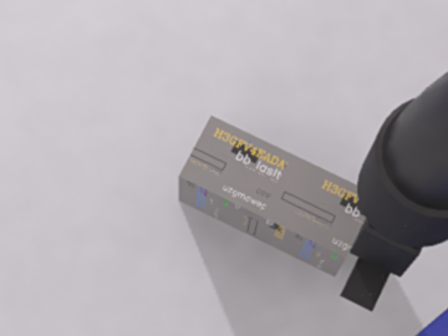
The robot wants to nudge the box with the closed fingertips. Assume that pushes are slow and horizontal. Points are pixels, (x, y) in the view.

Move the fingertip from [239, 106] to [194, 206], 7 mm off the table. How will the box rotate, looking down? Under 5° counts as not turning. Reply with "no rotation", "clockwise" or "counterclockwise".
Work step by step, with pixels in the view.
In the view, it goes mostly down.
The center of mass is at [274, 197]. Projected to the push's height, it's at [271, 206].
The push's line passes left of the center of mass.
Pushing down, left of the center of mass, turns it counterclockwise.
Answer: counterclockwise
